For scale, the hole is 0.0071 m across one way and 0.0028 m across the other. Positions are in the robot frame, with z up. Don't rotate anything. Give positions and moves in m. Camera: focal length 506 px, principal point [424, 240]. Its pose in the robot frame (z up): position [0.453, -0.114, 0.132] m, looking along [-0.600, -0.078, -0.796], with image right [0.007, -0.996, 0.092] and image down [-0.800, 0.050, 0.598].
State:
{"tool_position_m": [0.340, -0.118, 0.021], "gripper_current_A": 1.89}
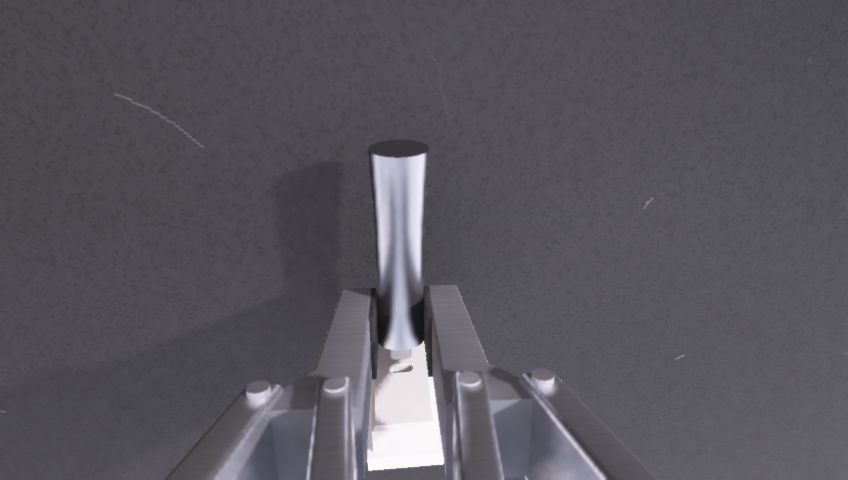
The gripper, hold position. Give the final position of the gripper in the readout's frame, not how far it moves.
[0.340, -0.118, 0.021]

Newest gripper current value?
1.89 A
